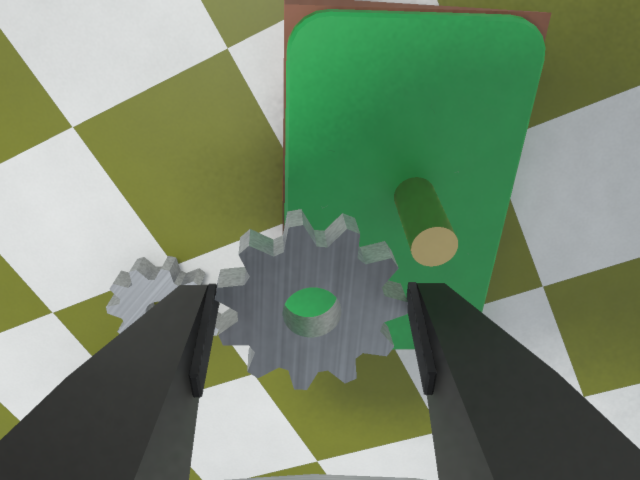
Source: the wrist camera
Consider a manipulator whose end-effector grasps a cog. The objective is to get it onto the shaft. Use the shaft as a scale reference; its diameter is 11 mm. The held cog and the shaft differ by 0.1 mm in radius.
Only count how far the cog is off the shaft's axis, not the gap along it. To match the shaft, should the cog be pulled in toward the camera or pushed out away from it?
Pushed out

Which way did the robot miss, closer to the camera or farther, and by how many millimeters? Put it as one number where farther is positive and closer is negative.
-9.2 mm

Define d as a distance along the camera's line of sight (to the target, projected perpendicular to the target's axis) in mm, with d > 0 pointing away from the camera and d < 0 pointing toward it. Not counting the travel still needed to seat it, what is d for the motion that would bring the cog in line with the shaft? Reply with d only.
9.2

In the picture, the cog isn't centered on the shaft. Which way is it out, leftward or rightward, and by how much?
Leftward, 28.6 mm

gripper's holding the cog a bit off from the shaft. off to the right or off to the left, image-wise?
to the left

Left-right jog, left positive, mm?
-28.6 mm

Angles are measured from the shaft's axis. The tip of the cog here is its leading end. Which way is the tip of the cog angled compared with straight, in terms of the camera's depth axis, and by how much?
Away from the camera, 7°

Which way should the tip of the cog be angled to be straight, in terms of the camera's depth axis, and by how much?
Toward the camera, 7°

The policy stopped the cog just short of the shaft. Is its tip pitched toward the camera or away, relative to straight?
Its tip is pitched away from the camera.

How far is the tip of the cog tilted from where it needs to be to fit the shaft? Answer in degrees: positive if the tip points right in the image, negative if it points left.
-3°
